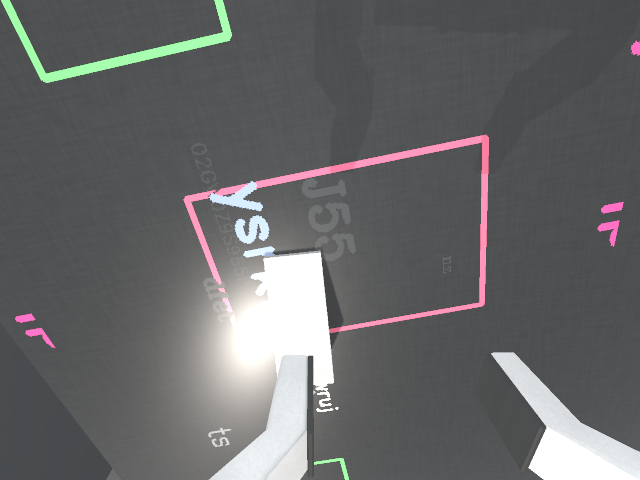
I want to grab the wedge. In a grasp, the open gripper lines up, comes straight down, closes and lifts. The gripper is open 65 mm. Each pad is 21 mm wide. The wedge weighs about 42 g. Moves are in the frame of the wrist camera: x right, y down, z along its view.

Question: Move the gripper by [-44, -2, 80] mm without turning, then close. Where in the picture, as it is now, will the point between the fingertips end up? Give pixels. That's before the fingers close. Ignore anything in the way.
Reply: [298, 316]

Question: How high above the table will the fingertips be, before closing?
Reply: 6 mm

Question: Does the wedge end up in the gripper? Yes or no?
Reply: Yes
